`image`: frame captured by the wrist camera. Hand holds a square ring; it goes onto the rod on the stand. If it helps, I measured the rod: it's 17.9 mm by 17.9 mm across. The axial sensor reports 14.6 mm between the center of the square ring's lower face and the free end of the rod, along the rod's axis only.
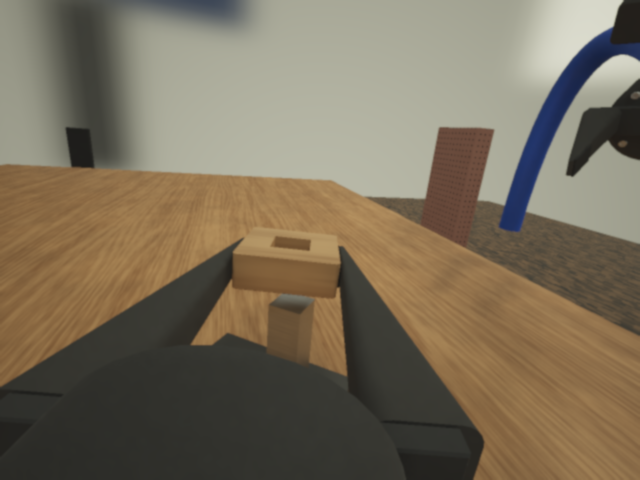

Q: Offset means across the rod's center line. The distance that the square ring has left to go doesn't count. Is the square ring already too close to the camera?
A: No
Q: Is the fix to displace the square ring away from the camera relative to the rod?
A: No
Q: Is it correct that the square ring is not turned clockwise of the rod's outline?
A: Yes
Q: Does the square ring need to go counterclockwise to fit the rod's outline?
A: No
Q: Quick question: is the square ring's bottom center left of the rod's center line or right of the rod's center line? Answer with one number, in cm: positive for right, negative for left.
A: -0.3
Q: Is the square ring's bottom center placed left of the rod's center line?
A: Yes
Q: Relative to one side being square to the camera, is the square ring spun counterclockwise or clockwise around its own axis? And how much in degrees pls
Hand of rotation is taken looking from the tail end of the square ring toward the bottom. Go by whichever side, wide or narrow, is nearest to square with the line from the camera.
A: Clockwise, 4°
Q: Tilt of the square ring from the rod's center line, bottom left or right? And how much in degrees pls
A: Left, 1°
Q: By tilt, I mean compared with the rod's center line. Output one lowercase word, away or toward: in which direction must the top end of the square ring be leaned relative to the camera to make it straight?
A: toward
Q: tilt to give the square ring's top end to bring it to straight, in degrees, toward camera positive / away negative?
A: +2°
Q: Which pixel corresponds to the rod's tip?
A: (292, 301)
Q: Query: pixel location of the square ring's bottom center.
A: (288, 273)
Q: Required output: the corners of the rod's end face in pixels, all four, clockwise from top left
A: (268, 304), (285, 290), (314, 299), (300, 314)
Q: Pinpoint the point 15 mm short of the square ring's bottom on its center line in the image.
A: (291, 246)
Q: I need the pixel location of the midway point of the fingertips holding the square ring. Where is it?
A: (292, 249)
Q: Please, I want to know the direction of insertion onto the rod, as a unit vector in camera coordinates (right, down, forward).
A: [-0.09, 0.95, 0.31]
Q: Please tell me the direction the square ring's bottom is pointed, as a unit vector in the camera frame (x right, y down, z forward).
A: [-0.11, 0.95, 0.28]
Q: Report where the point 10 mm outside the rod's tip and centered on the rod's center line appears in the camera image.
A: (293, 284)
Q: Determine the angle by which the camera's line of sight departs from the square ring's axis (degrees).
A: 67°
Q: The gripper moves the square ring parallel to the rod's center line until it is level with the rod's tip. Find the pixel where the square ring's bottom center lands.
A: (287, 299)
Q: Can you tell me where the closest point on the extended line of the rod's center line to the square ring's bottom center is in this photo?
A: (294, 276)
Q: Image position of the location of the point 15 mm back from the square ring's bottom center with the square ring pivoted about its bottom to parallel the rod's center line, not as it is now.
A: (290, 246)
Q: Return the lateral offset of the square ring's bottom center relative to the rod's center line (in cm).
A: 0.4 cm
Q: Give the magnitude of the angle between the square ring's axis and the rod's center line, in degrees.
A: 2°
